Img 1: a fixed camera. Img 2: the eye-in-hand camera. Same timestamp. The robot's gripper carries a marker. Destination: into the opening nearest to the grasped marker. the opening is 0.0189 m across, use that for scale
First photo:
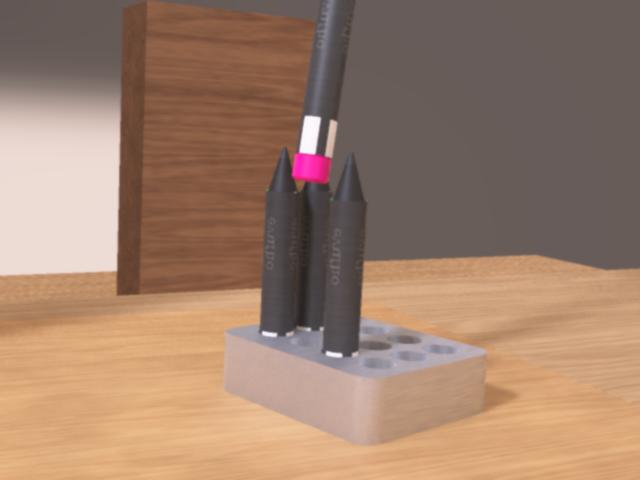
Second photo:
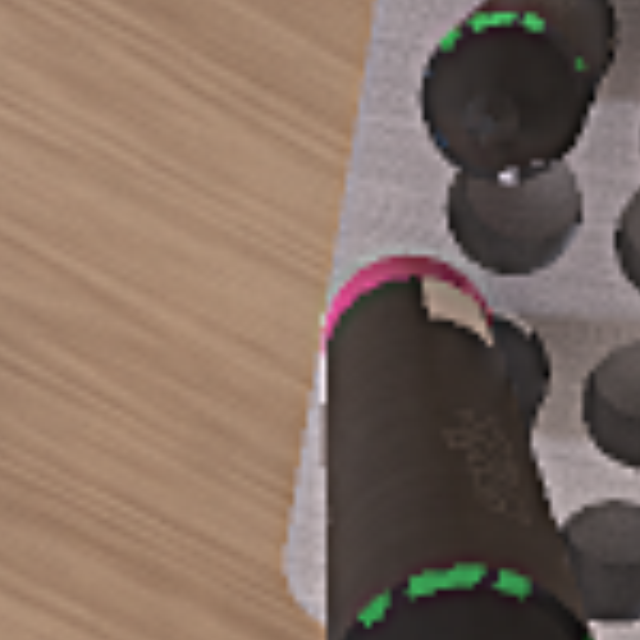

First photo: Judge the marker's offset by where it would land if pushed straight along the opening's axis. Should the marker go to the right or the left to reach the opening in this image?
The right

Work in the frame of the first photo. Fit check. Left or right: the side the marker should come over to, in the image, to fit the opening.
Right

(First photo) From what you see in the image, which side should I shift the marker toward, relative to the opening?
The right

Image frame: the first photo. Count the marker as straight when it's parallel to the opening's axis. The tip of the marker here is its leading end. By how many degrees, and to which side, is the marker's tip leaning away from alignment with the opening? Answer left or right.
6 degrees, left

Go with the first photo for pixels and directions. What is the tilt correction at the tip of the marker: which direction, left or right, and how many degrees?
Right, 6°

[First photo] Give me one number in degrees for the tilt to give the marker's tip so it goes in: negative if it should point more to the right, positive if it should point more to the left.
-6°

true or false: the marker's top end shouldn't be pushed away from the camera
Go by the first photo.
true

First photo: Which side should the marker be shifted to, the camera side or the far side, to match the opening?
The far side, 4 mm.

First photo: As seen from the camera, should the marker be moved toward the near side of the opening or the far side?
far

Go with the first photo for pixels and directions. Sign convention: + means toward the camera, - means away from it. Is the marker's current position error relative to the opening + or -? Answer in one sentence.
The error is +.
